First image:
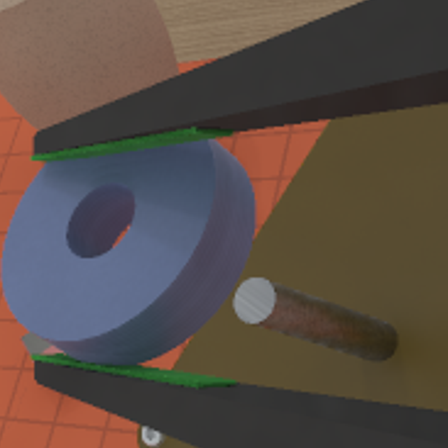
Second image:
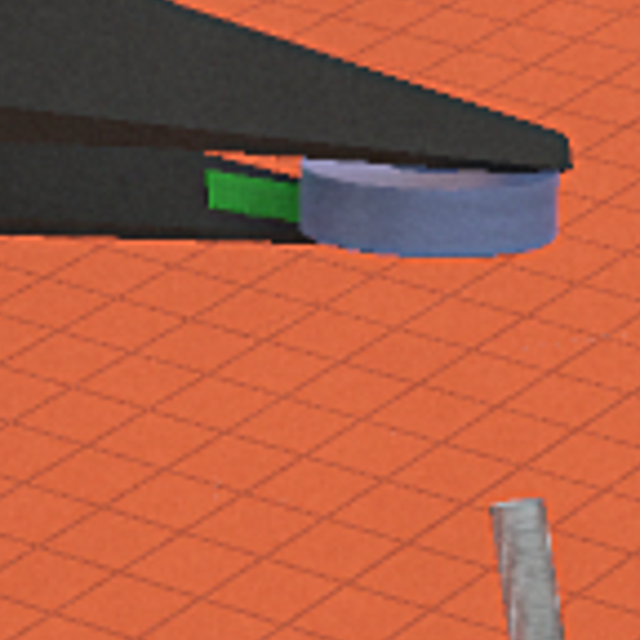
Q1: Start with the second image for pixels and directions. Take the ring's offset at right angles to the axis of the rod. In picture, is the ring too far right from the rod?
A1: No

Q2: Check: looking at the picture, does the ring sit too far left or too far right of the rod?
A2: Too far left

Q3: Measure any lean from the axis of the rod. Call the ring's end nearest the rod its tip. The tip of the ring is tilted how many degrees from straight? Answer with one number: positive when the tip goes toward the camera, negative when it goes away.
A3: -9°

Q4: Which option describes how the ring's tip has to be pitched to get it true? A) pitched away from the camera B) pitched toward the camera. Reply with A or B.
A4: B

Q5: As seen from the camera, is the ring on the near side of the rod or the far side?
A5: near

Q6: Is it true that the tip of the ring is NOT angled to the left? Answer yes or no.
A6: no

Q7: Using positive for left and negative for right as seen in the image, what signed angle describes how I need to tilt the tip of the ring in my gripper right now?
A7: -10°

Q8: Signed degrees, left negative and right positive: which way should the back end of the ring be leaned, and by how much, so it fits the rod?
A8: -10°
